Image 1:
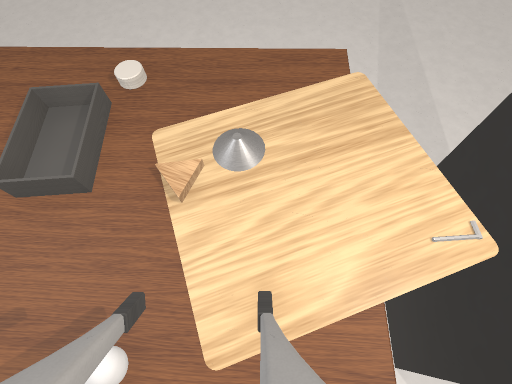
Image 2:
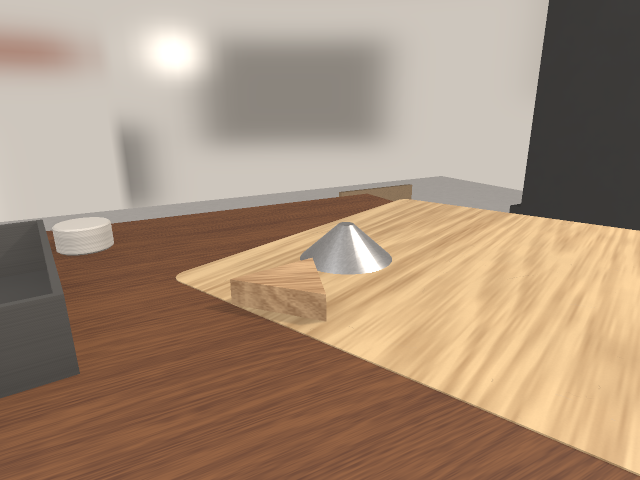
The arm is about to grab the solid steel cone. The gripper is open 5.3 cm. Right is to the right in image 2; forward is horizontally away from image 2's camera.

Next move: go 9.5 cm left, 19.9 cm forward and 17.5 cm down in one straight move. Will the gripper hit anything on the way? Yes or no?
Yes
